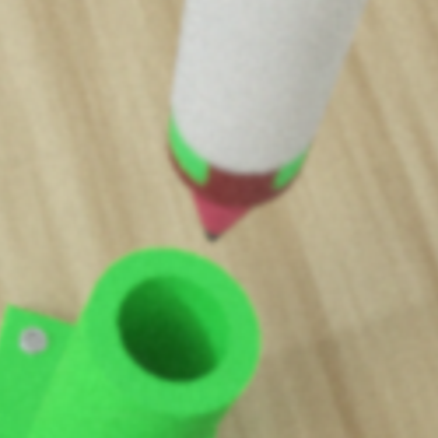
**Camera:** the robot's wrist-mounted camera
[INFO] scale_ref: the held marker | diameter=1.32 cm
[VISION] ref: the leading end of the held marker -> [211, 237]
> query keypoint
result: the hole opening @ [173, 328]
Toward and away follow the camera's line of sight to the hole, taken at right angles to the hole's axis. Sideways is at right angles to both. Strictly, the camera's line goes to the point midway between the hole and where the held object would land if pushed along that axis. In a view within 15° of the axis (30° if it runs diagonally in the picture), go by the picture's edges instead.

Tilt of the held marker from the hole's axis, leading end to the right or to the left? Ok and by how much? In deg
Right, 4°
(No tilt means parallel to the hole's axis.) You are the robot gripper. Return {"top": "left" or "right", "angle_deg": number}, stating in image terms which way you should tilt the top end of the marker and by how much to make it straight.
{"top": "right", "angle_deg": 4}
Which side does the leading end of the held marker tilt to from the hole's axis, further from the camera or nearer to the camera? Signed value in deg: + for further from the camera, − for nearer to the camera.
13
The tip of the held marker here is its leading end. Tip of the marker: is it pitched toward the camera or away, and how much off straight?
Away, 13°
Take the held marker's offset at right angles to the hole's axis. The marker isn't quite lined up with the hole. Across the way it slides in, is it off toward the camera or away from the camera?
away
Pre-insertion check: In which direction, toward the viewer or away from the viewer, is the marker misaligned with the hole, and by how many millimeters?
Away from the viewer, 5 mm
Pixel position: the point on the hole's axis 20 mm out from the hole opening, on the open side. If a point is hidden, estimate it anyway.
[212, 258]
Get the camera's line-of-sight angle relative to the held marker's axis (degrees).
17°
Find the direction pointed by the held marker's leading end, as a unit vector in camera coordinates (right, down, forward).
[0.10, 0.42, 0.90]
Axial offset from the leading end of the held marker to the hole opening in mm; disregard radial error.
15 mm
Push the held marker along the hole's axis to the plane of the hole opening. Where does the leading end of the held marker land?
[182, 290]
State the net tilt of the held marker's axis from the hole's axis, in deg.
13°
